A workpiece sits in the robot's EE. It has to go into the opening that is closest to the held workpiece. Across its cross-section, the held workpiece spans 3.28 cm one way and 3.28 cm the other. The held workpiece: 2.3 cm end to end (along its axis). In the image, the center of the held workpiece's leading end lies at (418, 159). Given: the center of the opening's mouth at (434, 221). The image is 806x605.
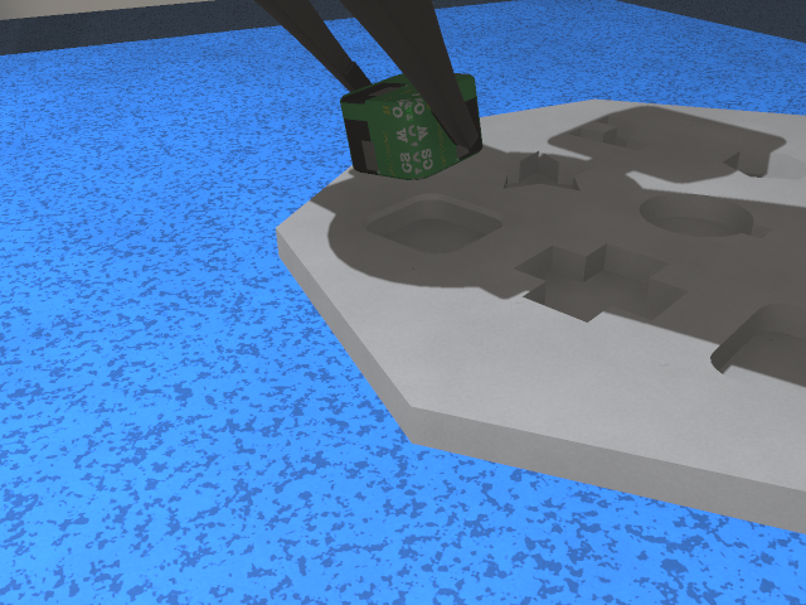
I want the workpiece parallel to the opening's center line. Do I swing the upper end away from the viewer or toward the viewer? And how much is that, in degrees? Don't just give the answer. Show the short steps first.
Leading end at (418, 159)
20 mm back along its center line: (407, 96)
If it were straight, that would be at (417, 95)
The difference has a component of 0.7 px away from the viewer
At about 0.91 px/mm, that's 0.7 / 0.91 = 0.8 mm
Its upper end leans asin(0.8 / 20) = 2° that way, so its leading end points toward the viewer
Answer: 2° toward
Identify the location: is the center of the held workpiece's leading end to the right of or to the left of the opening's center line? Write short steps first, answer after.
Leading end at (418, 159), opening at (434, 221)
Gap along the axis ≈ 18.7 mm
Pushed straight in, it lands at (418, 214)
Its miss has a component of 15.3 px to the left
Scale that way ≈ 3.11 px/mm
Offset = 15.3 / 3.11 = 4.9 mm
Answer: left
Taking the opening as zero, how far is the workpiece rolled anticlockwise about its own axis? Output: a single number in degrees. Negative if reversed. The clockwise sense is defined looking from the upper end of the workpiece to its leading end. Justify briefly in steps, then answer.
Across its leading end, its midline runs from (383, 176) to (450, 144)
Matched to the opening, that would run from (383, 176) to (449, 144)
So it's rolled about 1° clockwise
Answer: -1
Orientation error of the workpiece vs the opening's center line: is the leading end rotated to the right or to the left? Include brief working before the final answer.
Leading end at (418, 159)
20 mm back along its center line: (407, 96)
If it were straight, that would be at (417, 95)
The difference has a component of 9.5 px to the left
At about 3.32 px/mm, that's 9.5 / 3.32 = 2.9 mm
Its upper end leans asin(2.9 / 20) = 8° that way, so its leading end points to the right
Answer: right
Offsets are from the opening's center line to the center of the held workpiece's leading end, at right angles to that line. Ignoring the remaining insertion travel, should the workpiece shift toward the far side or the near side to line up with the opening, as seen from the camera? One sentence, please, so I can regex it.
It should shift toward the near side.
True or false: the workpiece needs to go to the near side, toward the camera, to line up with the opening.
True
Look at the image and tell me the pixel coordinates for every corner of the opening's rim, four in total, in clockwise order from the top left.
(356, 223), (429, 191), (511, 218), (439, 255)
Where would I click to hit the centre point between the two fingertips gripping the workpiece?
(416, 118)
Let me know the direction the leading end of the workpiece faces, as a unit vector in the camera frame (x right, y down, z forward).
[0.16, 0.88, 0.45]
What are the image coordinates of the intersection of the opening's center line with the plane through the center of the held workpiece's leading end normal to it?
(434, 165)
